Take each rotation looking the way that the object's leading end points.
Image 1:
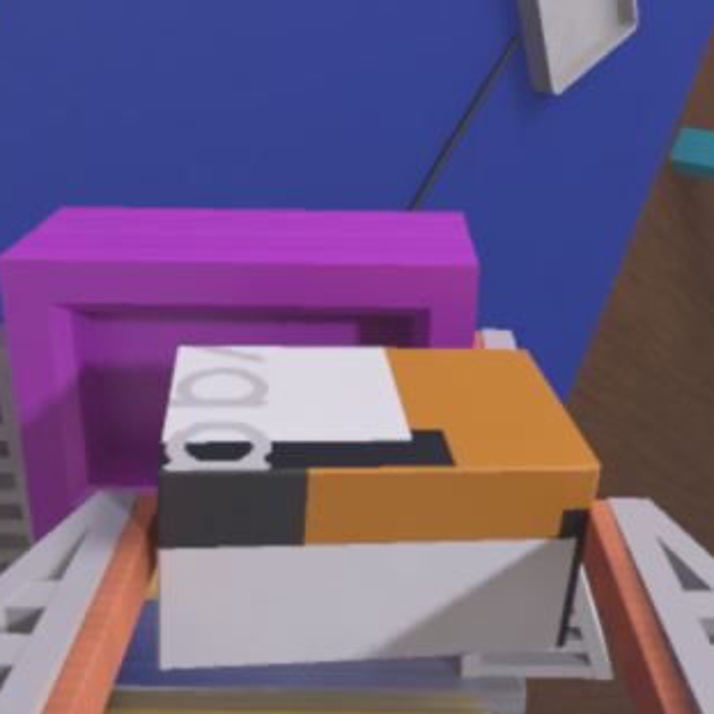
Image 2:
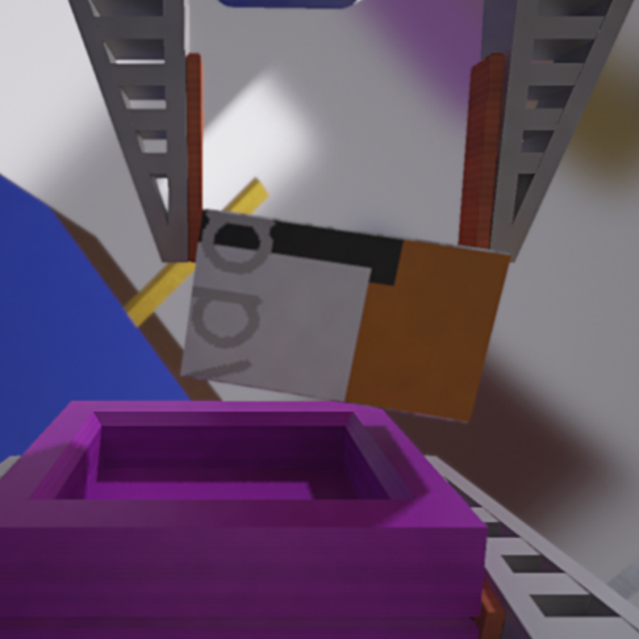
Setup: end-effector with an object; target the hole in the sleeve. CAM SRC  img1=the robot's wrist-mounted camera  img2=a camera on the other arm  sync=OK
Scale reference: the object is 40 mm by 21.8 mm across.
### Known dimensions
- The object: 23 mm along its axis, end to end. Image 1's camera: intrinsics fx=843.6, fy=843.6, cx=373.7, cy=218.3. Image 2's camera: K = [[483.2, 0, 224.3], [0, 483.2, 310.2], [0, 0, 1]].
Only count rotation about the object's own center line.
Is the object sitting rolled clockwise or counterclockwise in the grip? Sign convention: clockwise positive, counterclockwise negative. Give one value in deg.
4

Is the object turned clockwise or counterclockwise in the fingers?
Clockwise
